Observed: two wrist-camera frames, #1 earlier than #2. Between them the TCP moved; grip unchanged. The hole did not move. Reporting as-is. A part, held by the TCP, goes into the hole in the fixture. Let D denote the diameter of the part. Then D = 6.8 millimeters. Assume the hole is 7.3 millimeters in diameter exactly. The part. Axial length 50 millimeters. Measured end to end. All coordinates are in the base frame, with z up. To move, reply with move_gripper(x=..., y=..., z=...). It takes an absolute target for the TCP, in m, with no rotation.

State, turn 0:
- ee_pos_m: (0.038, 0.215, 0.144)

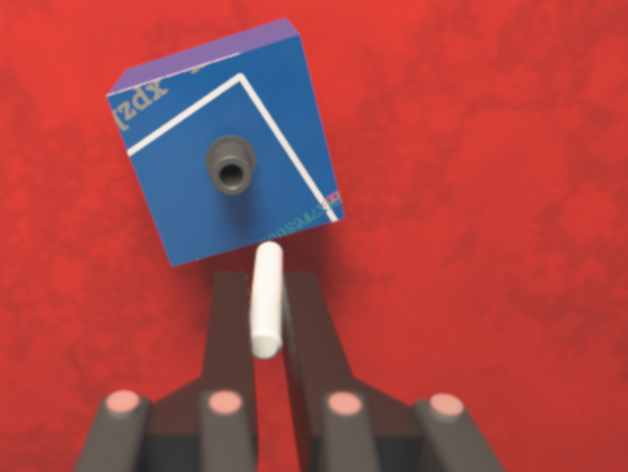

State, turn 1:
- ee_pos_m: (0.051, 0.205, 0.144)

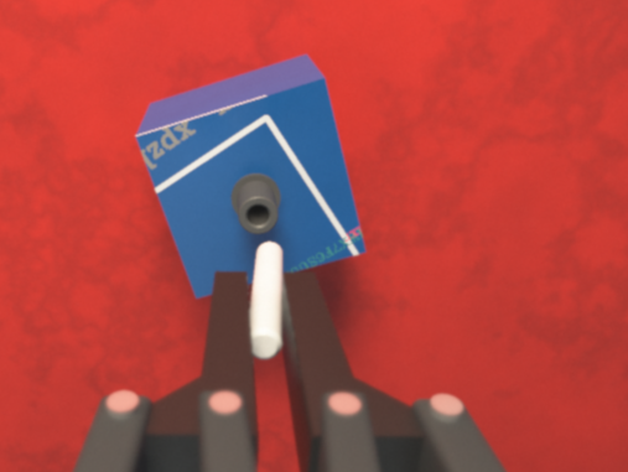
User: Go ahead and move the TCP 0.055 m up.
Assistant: move_gripper(x=0.051, y=0.205, z=0.199)
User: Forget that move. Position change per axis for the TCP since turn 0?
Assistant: (0.013, -0.010, 0.000)
